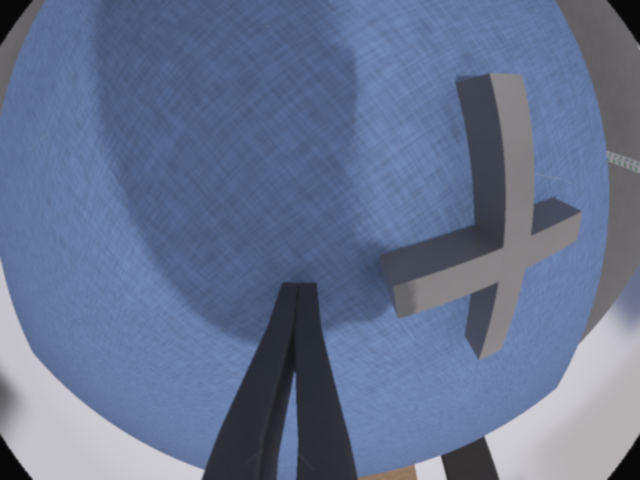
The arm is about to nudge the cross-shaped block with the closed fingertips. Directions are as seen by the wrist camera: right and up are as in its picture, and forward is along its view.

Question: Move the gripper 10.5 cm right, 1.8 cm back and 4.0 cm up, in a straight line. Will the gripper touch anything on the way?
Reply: Yes.

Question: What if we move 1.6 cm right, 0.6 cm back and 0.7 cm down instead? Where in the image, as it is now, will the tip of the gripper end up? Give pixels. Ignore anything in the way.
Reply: (331, 316)

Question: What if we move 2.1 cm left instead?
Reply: (258, 298)

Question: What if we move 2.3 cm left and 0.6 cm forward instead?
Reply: (258, 296)
